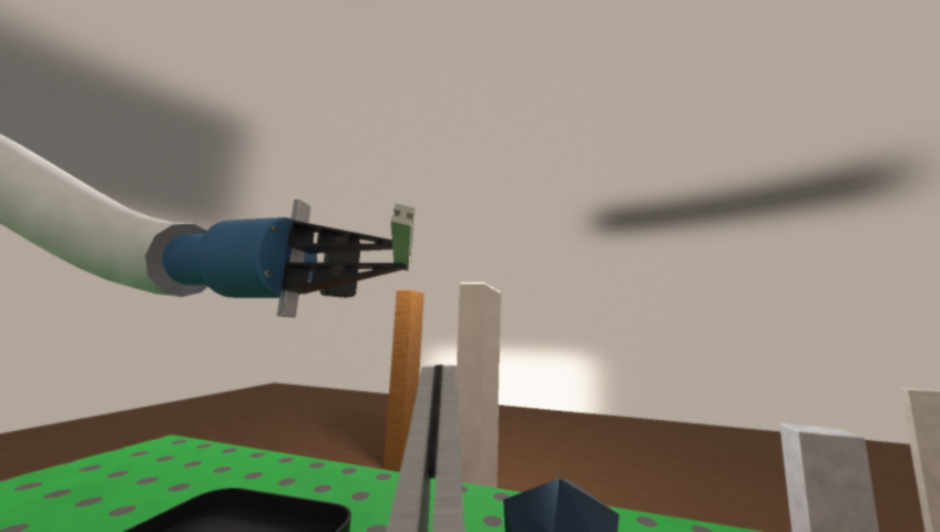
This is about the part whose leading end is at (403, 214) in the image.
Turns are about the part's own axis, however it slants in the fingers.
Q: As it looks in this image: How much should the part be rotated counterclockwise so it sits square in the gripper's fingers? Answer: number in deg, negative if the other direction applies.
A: 9
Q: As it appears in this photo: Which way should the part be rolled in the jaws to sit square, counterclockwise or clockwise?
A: Counterclockwise
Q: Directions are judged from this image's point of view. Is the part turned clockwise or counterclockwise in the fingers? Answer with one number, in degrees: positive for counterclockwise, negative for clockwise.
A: -9
